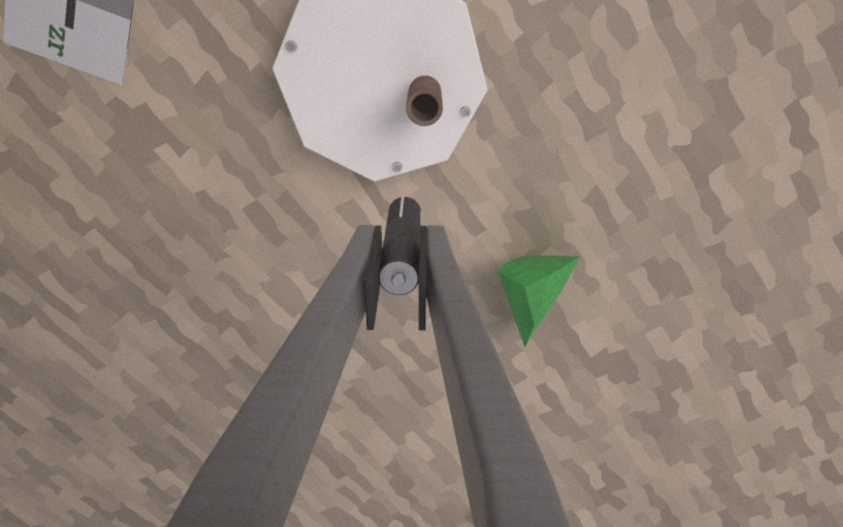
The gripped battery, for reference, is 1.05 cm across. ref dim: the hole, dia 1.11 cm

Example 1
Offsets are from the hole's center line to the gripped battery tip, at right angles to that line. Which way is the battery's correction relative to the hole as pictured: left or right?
Right

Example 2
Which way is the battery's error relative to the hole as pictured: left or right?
Left

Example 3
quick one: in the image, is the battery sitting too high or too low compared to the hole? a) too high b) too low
b
